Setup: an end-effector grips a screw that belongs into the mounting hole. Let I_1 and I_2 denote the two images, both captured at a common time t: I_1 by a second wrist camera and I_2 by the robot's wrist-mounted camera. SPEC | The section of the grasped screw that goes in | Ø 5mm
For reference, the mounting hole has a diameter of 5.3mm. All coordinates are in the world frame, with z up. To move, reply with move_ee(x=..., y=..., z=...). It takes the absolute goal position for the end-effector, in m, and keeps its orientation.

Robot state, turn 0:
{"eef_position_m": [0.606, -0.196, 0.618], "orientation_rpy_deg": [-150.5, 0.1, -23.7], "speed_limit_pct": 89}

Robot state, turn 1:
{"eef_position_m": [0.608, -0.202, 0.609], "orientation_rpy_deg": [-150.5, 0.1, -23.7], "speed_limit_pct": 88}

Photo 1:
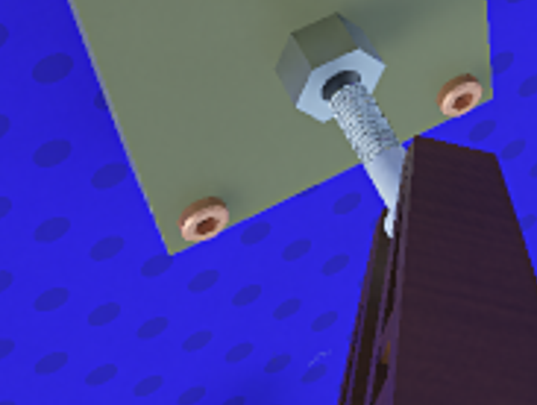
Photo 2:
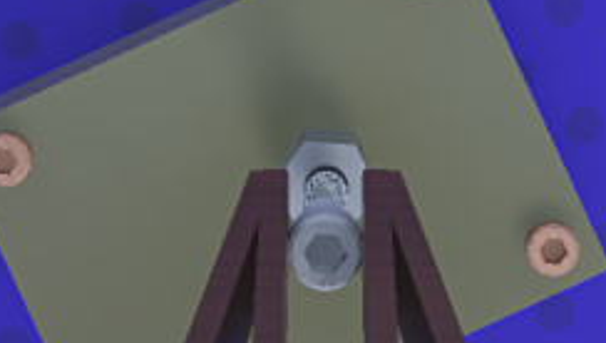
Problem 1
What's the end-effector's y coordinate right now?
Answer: -0.202 m
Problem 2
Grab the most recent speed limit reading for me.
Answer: 88%
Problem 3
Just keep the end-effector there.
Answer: move_ee(x=0.608, y=-0.202, z=0.609)
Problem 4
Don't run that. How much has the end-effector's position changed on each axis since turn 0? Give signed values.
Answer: [0.002, -0.006, -0.009]
